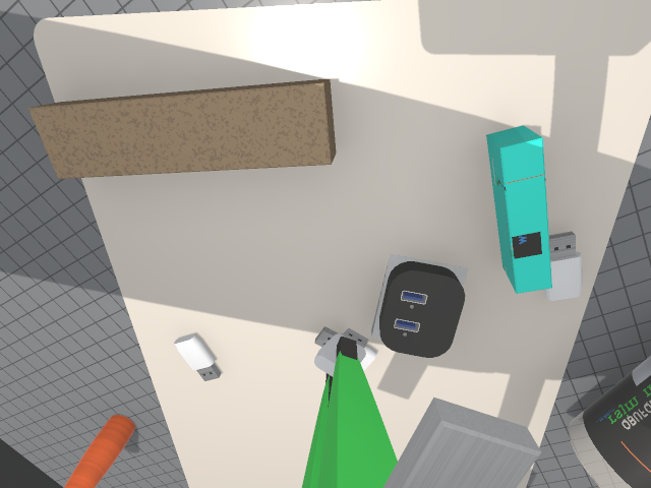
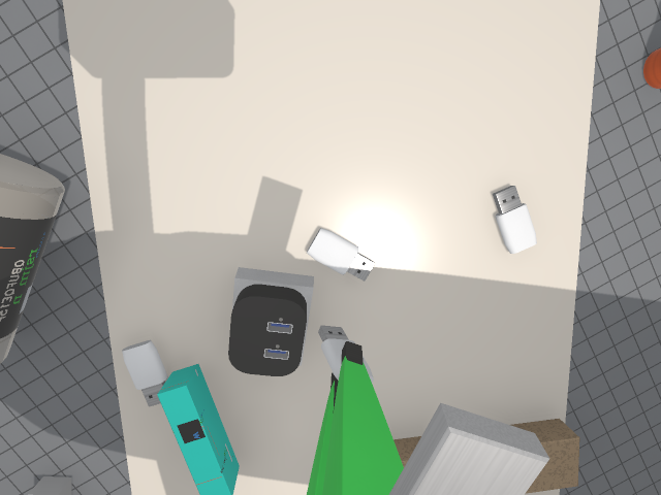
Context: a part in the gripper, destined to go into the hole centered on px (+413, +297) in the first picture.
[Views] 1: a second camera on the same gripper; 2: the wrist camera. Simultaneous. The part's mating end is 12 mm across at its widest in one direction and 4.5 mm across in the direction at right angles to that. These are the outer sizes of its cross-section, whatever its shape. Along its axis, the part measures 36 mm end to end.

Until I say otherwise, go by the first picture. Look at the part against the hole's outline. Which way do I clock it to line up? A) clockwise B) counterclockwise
B
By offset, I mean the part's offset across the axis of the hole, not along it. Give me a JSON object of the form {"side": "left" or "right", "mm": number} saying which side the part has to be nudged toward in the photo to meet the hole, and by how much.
{"side": "right", "mm": 30.4}
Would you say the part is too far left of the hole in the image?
Yes
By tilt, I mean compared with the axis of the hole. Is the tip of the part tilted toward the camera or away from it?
away
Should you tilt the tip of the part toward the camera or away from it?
toward
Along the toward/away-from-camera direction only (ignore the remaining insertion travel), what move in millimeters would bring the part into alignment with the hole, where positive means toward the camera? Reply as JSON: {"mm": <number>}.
{"mm": 16.4}
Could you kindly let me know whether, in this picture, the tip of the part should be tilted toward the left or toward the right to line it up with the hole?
The tip should be tilted toward the left.
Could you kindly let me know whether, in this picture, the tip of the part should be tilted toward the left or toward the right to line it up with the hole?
The tip should be tilted toward the left.
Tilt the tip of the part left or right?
Left
